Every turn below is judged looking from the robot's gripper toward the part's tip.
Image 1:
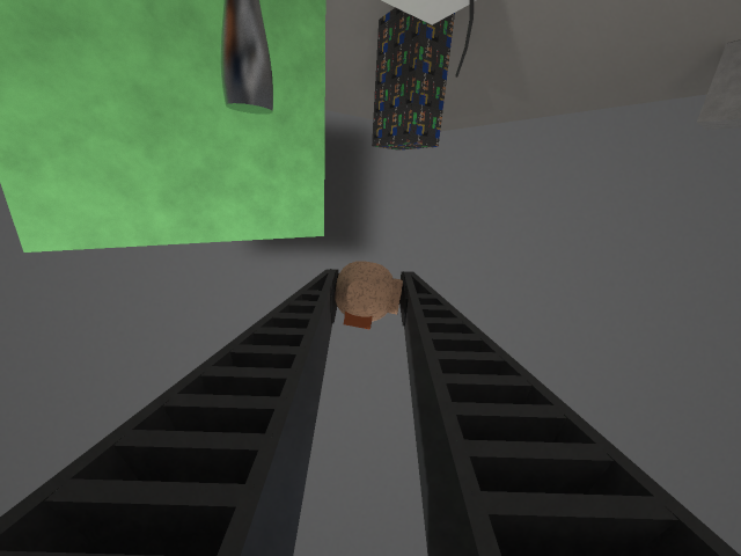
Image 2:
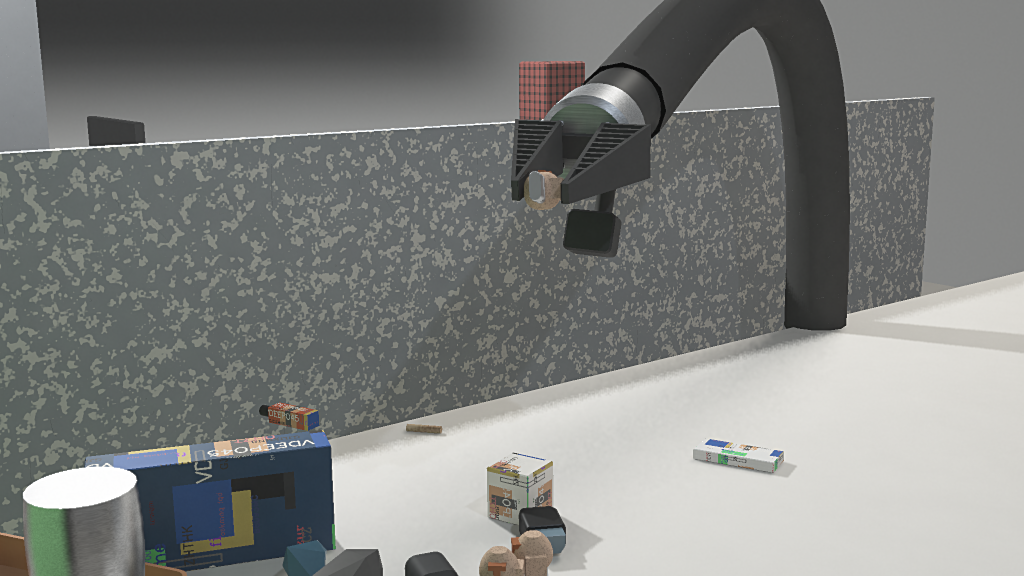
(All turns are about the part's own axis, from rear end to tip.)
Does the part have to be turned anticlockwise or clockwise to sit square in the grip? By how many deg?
anticlockwise, 7°
